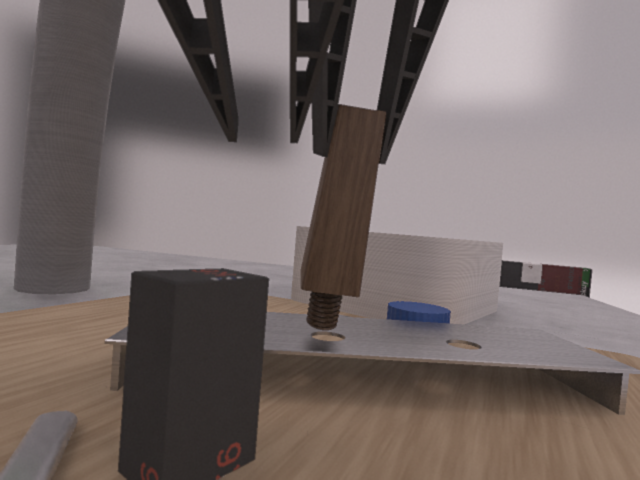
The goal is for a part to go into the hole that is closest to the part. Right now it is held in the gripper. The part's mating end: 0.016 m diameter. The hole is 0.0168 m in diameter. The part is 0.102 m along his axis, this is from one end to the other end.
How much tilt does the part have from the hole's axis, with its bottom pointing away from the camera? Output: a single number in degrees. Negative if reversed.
14

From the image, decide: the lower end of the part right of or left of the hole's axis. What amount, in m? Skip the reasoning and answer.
0.0036 m left

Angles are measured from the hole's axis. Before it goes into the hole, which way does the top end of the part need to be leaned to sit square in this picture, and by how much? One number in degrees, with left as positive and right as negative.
5°

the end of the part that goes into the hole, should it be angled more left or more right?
right

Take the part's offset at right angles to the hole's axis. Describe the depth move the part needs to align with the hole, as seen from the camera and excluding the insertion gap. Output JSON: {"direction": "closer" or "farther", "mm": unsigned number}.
{"direction": "closer", "mm": 7.3}
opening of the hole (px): [327, 336]
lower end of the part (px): [321, 323]
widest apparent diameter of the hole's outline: 35 px
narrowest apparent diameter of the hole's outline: 9 px
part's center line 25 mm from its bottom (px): [329, 276]
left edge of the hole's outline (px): [310, 334]
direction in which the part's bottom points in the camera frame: [-0.16, 0.95, 0.27]
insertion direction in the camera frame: [-0.08, 1.00, 0.03]
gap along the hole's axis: 0.0043 m
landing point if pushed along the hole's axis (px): [320, 331]
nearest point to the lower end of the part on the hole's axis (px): [328, 327]
